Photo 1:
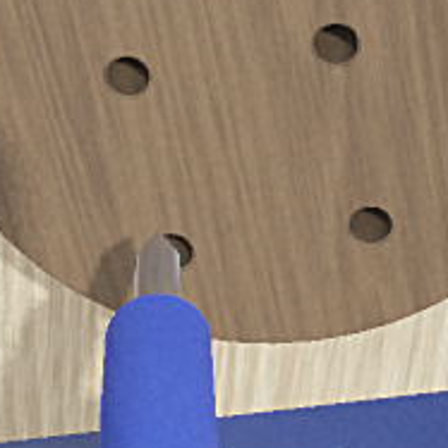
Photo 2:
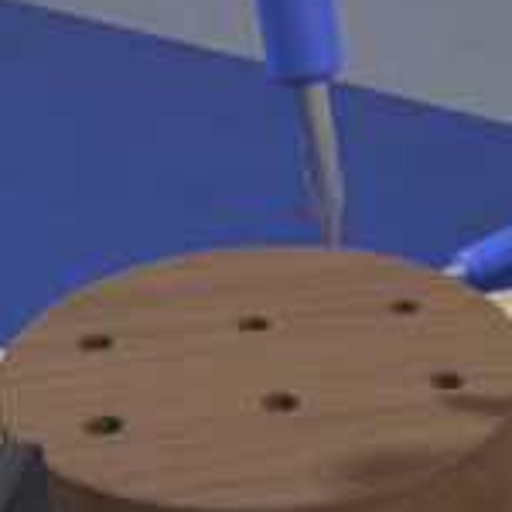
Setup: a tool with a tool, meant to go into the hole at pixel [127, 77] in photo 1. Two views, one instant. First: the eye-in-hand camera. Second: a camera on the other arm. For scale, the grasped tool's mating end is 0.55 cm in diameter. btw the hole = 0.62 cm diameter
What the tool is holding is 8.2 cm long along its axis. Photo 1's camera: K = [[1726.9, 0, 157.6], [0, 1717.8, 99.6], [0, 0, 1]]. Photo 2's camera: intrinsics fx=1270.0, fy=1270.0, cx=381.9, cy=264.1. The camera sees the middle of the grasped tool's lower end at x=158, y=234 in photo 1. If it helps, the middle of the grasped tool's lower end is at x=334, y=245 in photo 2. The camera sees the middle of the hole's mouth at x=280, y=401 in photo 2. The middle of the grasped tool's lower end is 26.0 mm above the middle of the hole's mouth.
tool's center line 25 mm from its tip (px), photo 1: x=158, y=321
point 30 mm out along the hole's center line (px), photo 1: x=100, y=182
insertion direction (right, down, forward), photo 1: [0.10, -0.46, 0.88]
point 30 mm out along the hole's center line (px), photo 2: x=273, y=241
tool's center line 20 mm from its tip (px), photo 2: x=315, y=130
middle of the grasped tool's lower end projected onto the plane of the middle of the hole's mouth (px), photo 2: x=337, y=379
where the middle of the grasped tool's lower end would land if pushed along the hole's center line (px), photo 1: x=175, y=140
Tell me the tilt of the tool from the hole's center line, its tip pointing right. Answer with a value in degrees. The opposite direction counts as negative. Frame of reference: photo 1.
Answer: -4
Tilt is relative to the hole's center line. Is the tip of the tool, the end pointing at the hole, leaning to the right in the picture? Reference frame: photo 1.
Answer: No
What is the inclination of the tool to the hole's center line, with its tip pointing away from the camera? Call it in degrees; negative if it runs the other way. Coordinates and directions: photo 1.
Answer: 9
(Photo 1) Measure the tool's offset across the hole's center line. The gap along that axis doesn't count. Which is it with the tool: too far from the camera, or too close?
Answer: Too far from the camera, 8.3 mm.
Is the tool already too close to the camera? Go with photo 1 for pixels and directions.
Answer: No
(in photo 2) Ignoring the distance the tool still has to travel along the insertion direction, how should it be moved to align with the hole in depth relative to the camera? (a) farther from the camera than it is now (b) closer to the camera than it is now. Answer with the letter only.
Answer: b
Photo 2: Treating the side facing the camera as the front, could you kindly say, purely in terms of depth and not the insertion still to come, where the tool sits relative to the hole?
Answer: Behind it
